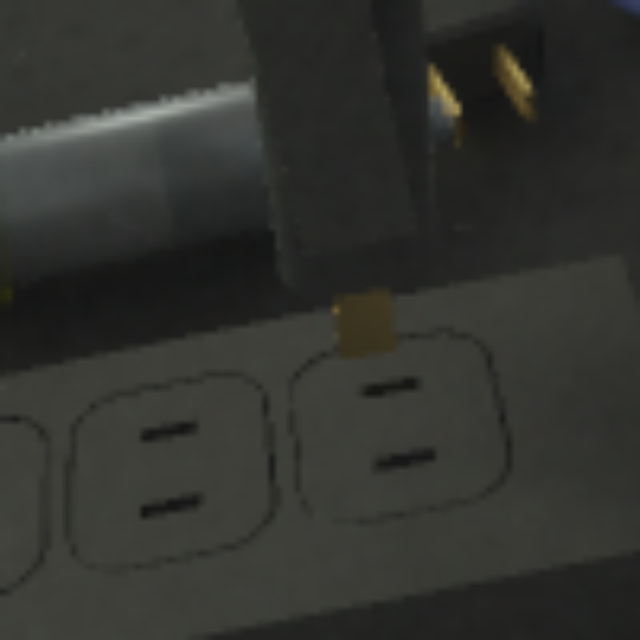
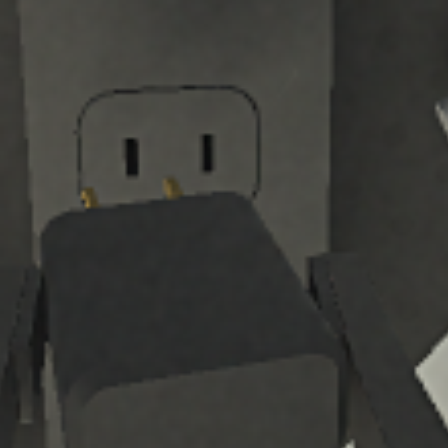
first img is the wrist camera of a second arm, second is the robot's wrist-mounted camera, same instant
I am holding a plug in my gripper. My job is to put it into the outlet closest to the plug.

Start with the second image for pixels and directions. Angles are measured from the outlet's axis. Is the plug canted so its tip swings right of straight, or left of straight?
Left
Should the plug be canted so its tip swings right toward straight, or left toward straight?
Right
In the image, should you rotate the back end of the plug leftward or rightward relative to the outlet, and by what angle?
Leftward, 7°
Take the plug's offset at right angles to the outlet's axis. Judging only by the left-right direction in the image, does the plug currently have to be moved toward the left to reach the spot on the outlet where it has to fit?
No
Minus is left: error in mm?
-7.1 mm
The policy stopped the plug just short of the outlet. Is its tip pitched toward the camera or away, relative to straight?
Its tip is pitched away from the camera.
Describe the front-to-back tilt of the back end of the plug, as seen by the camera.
Leaning toward the camera
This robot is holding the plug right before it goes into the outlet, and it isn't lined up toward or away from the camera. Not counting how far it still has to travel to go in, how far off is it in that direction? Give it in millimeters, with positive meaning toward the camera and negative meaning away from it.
-1.2 mm
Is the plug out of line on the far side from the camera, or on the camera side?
On the far side from the camera, 1.2 mm.
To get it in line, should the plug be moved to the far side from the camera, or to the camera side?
To the camera side, 1.2 mm.
